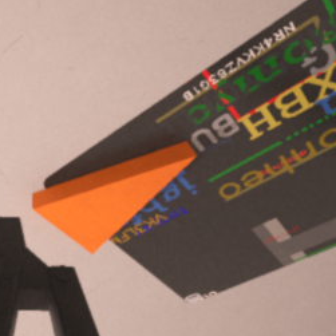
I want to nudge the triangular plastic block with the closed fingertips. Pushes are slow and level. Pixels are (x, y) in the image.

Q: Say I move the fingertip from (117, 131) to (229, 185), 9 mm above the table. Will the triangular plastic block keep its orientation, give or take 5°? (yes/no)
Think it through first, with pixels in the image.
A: In the image, it goes mostly right.
The center of mass is at (100, 202).
The push's line passes above the center of mass.
Pushing right, above the center of mass, turns it clockwise.
Answer: no
